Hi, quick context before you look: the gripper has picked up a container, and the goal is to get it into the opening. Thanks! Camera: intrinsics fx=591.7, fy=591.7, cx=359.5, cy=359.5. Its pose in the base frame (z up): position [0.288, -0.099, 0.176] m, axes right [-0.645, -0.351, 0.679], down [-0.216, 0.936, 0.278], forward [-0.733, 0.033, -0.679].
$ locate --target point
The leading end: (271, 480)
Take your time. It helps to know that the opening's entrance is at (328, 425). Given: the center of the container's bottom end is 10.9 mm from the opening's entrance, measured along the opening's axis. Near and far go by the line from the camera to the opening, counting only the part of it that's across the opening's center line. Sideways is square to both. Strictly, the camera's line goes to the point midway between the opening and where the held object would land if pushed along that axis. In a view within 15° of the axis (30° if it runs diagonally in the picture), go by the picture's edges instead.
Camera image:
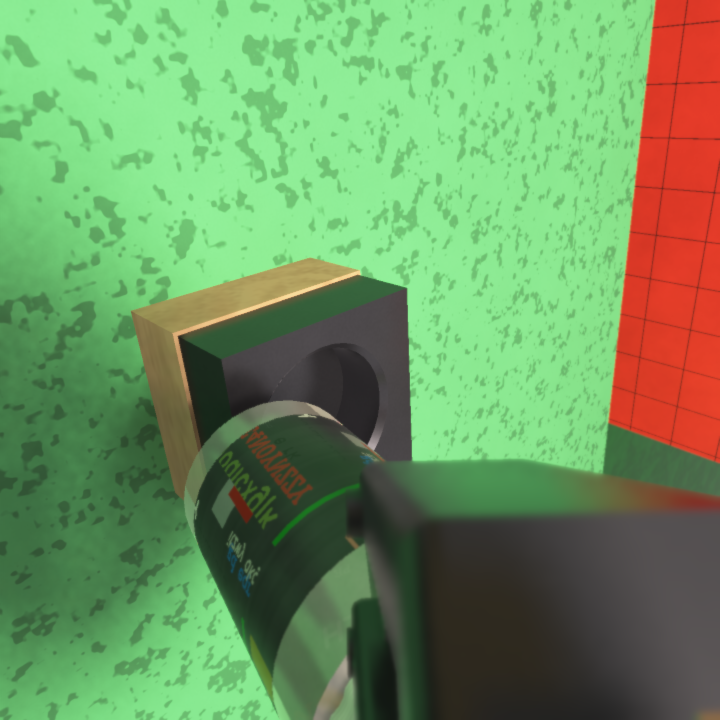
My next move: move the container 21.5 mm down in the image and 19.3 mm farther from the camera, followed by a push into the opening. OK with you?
Not yet. That move goes the wrong way. Tilt the container's back end 8 degrees up in the image and 12 degrees farther from the camera, pivoting on its leading end. Move the container 21.5 mm up in the image and 19.3 mm farther from the camera. Then guide it straight in.

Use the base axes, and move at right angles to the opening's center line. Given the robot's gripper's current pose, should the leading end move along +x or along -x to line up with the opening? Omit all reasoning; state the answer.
-x

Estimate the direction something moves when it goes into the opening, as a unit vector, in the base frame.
[0.00, 0.00, -1.00]

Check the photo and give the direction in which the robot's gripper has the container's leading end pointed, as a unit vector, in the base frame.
[-0.23, -0.08, -0.97]

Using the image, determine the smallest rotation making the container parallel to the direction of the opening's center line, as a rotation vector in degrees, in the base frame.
[4, -13, 0]
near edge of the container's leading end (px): (209, 442)
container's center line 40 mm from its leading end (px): (340, 568)
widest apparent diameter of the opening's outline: 159 px
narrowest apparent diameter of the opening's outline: 107 px
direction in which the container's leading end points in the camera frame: [-0.48, -0.29, 0.82]
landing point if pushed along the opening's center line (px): (248, 463)
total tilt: 14 degrees
